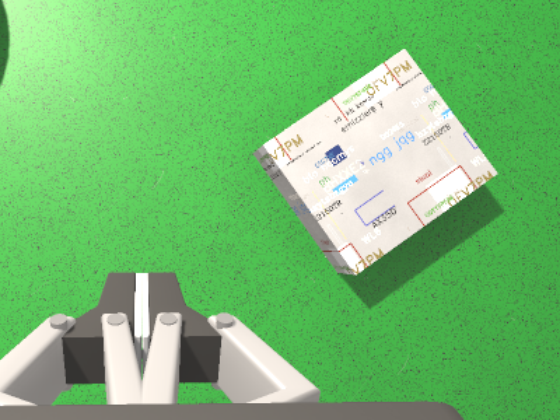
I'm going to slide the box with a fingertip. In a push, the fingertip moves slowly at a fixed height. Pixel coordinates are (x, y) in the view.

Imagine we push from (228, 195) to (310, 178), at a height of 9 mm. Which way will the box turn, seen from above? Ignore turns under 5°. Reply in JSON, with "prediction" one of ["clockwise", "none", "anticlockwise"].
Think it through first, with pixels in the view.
In the view, it goes mostly right.
The center of mass is at (370, 163). Projected to the push's height, it's at (366, 164).
The push's line passes through the center of mass.
Pushing right, through the center of mass, slides it with almost no turn.
Answer: {"prediction": "none"}
